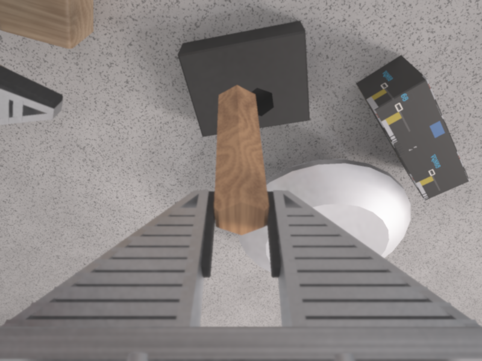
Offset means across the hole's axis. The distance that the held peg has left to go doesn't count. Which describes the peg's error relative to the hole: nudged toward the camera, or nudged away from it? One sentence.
It's nudged toward the camera.

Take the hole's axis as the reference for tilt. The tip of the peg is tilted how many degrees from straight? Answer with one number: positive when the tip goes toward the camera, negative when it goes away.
+4.2°

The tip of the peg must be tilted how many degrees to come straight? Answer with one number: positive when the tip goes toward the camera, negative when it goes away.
-4.2°

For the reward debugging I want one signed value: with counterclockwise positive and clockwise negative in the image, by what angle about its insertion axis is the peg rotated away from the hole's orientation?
-10.3°

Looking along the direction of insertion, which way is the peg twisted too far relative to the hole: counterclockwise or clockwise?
clockwise

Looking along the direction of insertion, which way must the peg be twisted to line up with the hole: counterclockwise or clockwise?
counterclockwise

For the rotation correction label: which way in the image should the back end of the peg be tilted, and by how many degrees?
Left, 1.7°

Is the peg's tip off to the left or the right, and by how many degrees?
The left, 1.7°

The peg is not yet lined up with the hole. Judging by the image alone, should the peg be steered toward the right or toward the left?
Toward the right
